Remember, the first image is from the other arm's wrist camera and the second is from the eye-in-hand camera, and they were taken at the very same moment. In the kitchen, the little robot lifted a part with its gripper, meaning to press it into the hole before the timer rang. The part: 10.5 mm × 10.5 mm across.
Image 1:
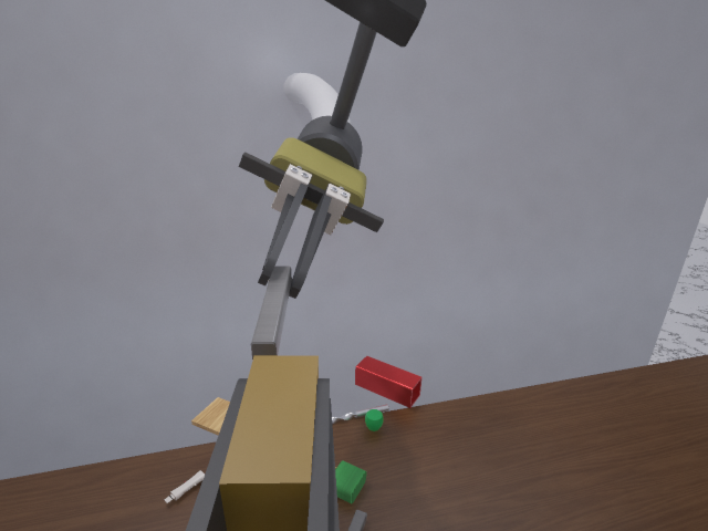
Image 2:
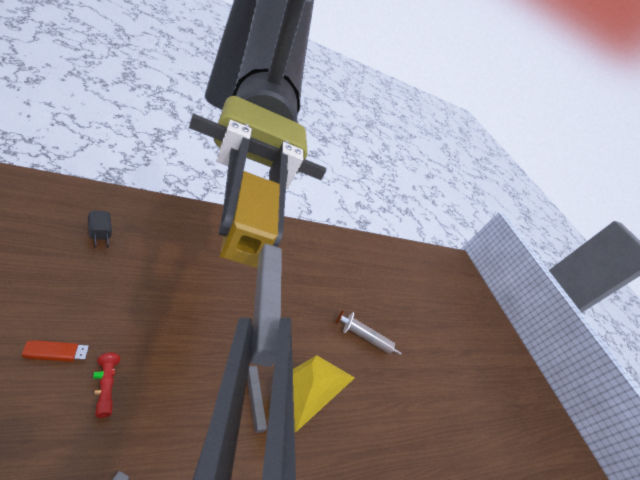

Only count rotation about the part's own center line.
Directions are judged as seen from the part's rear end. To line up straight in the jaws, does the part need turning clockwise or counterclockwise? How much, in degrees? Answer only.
counterclockwise, 25°

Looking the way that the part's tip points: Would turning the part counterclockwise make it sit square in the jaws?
yes

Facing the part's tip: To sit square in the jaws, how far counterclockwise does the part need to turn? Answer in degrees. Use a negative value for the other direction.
-25

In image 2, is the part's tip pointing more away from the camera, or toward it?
away

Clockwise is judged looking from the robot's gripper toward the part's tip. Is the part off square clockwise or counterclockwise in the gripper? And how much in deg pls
clockwise, 25°
